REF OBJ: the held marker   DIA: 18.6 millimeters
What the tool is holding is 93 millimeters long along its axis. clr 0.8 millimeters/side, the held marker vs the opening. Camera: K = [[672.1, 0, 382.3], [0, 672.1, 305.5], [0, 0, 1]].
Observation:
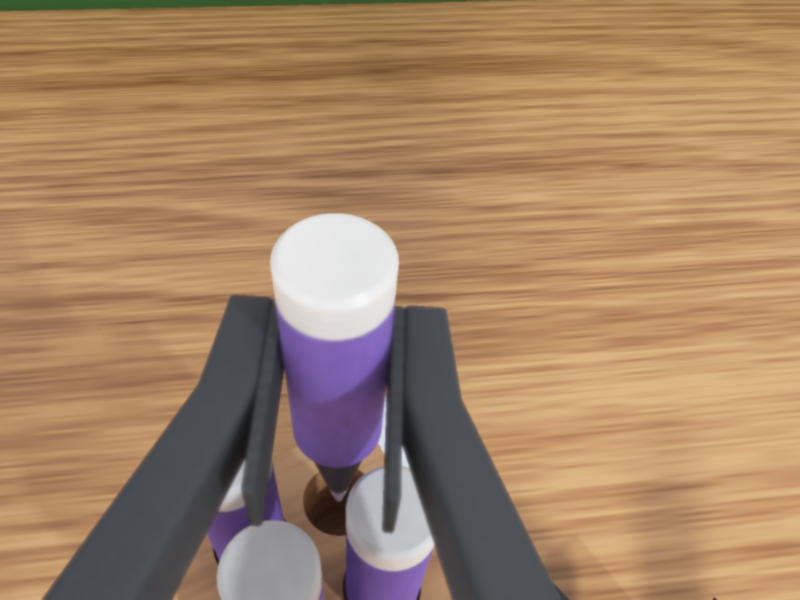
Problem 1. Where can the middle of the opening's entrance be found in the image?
(339, 499)
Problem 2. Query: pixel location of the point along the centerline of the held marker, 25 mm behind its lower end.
(338, 455)
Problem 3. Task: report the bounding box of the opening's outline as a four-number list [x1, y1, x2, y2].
[302, 465, 376, 535]
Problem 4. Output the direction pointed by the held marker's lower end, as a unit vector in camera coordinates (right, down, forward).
[-0.05, 0.61, 0.79]
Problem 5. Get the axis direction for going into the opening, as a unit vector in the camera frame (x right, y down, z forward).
[-0.05, 0.61, 0.79]
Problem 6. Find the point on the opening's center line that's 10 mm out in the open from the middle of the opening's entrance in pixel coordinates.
(339, 485)
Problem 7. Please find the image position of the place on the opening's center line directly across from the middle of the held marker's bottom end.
(339, 478)
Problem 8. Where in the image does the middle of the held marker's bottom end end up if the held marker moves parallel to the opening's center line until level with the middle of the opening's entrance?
(339, 517)
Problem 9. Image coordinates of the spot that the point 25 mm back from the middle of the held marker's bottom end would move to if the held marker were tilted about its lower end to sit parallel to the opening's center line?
(338, 455)
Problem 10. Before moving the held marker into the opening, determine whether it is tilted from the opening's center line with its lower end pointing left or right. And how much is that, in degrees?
0 degrees
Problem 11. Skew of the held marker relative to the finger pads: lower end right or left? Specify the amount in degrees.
1 degree right
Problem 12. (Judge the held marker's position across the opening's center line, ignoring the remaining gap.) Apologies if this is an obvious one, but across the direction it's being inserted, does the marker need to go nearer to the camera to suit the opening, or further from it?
further
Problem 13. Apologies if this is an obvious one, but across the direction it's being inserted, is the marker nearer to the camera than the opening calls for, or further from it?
nearer
